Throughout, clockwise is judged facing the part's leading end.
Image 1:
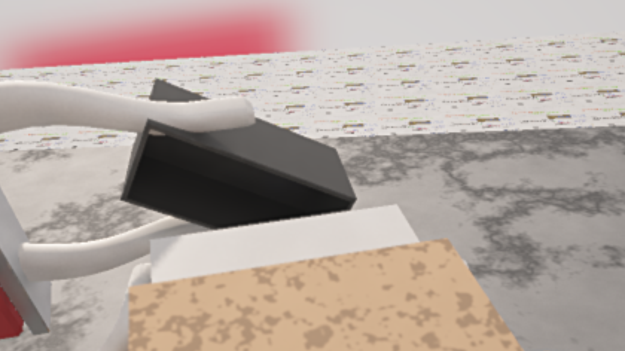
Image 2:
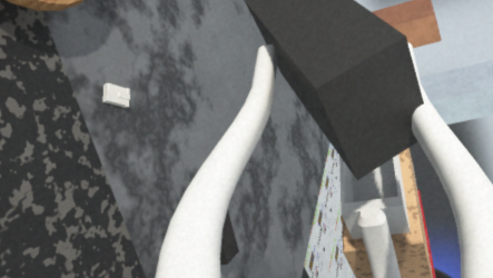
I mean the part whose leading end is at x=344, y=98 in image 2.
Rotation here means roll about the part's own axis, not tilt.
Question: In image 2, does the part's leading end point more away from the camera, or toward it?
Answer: Away
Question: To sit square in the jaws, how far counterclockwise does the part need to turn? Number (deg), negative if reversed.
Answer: 26
